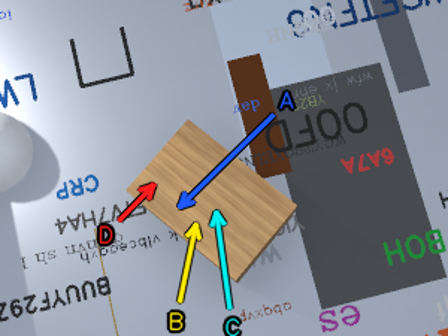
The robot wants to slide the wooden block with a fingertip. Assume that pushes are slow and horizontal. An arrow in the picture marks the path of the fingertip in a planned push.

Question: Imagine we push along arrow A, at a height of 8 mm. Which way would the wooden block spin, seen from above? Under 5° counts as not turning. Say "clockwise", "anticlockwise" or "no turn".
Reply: anticlockwise
